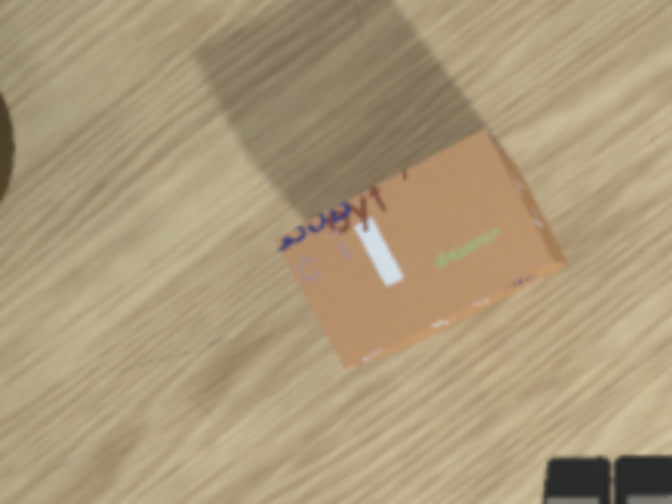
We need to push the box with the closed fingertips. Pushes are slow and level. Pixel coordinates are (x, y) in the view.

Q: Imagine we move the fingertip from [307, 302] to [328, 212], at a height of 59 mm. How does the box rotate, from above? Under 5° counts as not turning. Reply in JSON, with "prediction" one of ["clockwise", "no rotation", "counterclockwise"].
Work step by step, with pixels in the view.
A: In the view, it goes mostly up.
The center of mass is at [444, 253]. Projected to the push's height, it's at [439, 253].
The push's line passes left of the center of mass.
Pushing up, left of the center of mass, turns it clockwise.
Answer: {"prediction": "clockwise"}
